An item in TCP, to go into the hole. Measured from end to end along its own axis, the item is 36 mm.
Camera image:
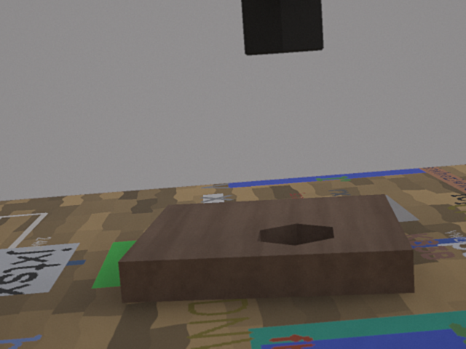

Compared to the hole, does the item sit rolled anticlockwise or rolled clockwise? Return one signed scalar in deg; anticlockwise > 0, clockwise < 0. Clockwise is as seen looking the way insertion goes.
0.0
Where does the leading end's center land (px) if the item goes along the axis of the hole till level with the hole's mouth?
[295, 234]
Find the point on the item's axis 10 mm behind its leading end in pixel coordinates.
[282, 18]
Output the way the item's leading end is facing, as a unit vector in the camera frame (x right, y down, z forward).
[0.07, 0.98, 0.17]
